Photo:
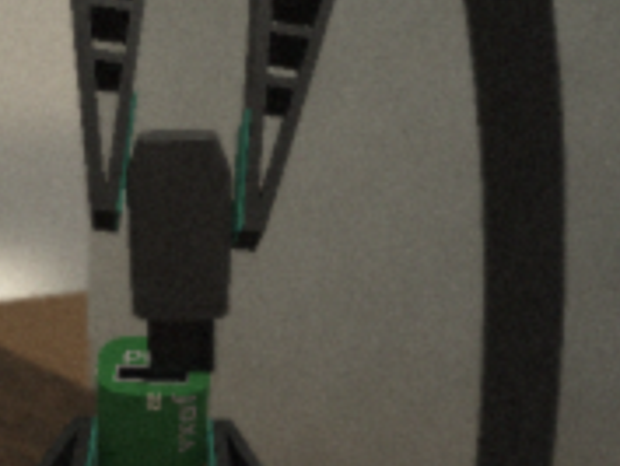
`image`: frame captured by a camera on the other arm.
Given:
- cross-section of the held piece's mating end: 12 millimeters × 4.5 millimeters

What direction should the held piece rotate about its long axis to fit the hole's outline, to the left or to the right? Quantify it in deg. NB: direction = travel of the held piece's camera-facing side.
0°
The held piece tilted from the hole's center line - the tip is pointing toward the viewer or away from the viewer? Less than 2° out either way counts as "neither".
neither
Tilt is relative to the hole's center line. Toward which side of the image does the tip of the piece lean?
Right
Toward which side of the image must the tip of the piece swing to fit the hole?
Left
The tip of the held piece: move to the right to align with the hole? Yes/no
no
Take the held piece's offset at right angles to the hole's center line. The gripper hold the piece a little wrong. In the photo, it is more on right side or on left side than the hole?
Right side
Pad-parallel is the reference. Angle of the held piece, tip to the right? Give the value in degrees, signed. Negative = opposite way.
+10
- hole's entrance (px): (152,374)
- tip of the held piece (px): (181,368)
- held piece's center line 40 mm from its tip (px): (178,161)
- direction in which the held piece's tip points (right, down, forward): [0.02, 0.88, 0.48]
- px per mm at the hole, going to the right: 5.5
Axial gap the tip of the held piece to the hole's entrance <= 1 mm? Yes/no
yes
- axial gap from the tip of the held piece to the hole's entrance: 0.4 mm
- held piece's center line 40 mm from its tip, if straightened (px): (188,161)
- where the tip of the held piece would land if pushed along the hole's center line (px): (181,370)
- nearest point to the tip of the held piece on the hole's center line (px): (152,372)
